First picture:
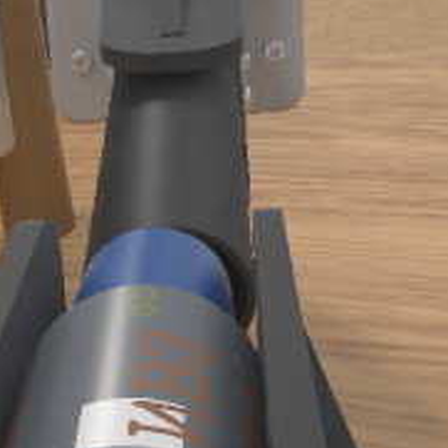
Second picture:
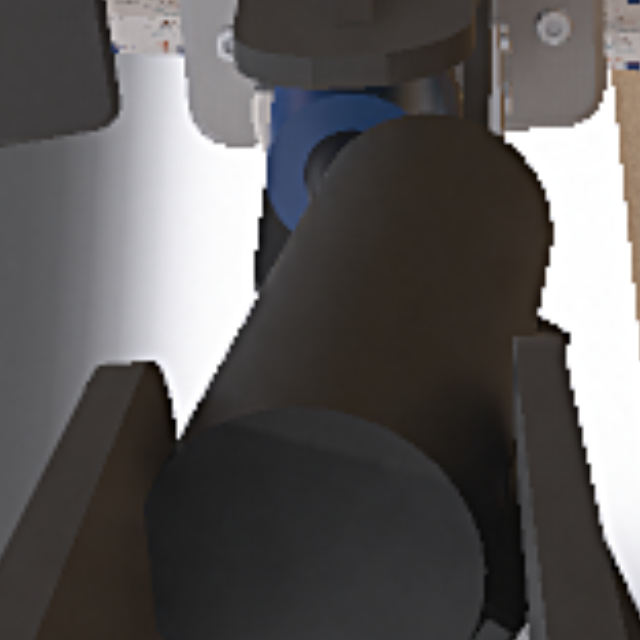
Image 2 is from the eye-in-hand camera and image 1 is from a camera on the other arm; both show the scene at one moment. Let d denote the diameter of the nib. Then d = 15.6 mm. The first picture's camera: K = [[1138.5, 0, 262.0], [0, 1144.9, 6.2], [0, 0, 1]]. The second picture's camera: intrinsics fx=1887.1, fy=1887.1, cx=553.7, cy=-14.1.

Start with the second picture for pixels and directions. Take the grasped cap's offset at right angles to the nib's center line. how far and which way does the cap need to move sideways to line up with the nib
7 mm left
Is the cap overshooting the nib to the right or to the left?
right
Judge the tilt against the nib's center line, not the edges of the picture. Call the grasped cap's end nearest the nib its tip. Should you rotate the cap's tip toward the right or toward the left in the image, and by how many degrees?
Toward the left, 8°
